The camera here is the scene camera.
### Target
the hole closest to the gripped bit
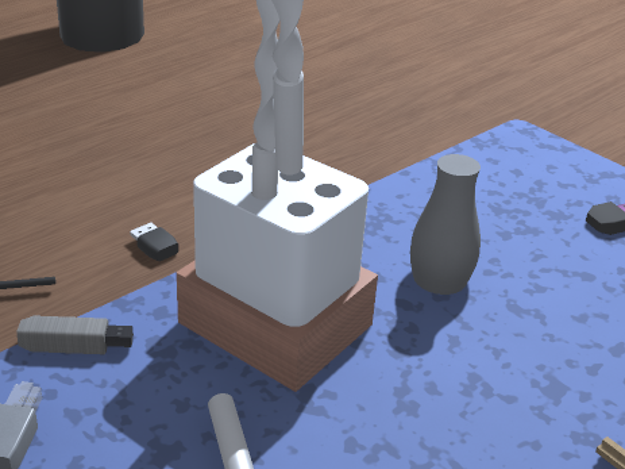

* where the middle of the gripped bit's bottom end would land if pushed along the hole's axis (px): [287, 209]
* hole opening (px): [300, 209]
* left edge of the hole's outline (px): [286, 208]
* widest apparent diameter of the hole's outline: 27 px
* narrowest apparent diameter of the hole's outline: 15 px
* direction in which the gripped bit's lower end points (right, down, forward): [0.06, 0.58, 0.81]
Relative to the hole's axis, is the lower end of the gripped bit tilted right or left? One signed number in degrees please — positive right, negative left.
2
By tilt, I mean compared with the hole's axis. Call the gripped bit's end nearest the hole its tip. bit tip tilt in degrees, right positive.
2
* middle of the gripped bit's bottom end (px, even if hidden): [289, 166]
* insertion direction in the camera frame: [-0.01, 0.82, 0.57]
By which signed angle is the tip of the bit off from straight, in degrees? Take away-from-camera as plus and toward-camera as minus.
+20°
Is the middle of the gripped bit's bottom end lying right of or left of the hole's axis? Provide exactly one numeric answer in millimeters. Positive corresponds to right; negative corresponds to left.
-5.4
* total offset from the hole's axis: 5.4 mm
